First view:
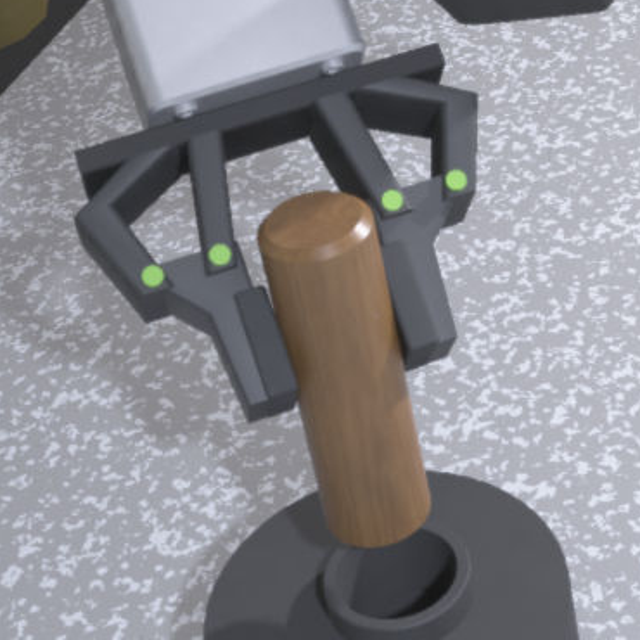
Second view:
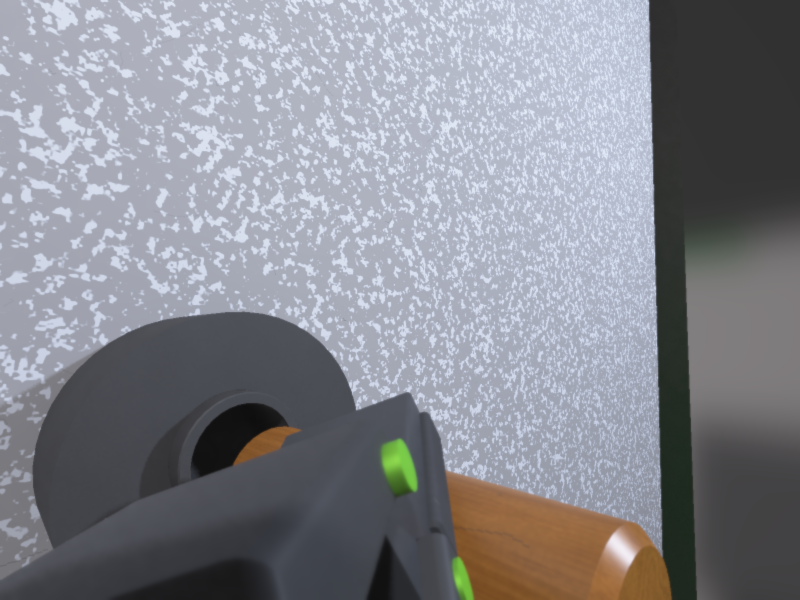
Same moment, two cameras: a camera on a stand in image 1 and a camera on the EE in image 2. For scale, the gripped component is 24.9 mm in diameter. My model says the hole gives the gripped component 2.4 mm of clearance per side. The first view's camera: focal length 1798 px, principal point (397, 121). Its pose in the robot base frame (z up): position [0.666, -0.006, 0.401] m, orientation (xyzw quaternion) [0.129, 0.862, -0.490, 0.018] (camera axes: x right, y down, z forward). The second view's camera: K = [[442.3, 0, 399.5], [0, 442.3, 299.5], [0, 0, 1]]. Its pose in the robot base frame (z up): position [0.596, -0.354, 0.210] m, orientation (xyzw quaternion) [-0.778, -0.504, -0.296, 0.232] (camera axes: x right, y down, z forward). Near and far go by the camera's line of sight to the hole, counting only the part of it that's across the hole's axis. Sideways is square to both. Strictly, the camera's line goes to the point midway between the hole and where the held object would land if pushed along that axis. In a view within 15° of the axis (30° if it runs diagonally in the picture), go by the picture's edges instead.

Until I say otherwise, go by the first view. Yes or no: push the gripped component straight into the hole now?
Yes. It's lined up and straight, so guide it straight in.
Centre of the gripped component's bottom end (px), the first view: (379, 514)
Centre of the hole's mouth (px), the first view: (395, 571)
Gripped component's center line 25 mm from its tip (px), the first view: (361, 434)
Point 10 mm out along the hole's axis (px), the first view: (389, 541)
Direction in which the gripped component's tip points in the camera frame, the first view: [0.16, 0.84, 0.52]
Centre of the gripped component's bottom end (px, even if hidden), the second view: (273, 476)
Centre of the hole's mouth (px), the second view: (246, 456)
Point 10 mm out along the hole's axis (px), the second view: (262, 463)
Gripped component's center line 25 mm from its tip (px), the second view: (331, 503)
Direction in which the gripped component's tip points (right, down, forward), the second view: [-0.69, 0.06, 0.72]
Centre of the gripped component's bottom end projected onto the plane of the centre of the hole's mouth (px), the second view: (242, 462)
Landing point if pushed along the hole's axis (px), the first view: (391, 567)
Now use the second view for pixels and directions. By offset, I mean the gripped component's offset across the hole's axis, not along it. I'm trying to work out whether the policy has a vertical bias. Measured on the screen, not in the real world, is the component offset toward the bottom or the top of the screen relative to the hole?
Bottom
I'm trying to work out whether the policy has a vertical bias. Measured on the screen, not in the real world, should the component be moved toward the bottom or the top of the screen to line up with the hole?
Top
